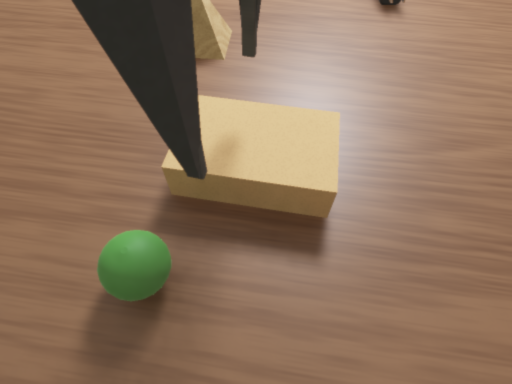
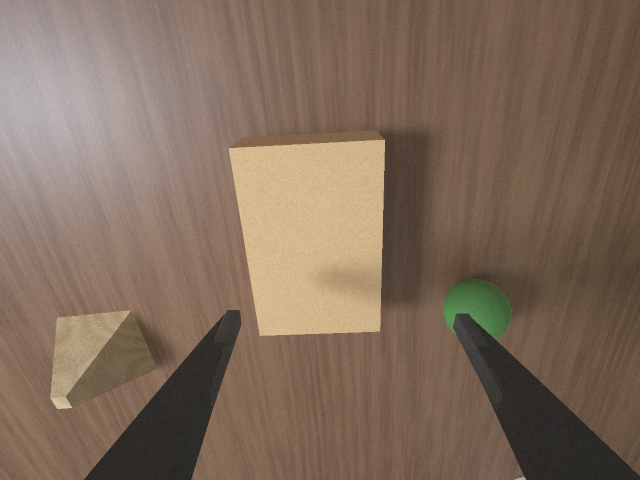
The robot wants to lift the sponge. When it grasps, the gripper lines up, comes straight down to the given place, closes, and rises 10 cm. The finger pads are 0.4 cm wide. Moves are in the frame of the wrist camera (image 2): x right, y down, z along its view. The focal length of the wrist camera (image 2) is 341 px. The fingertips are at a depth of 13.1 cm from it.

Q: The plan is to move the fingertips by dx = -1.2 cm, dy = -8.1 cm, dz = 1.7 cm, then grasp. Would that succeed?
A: No
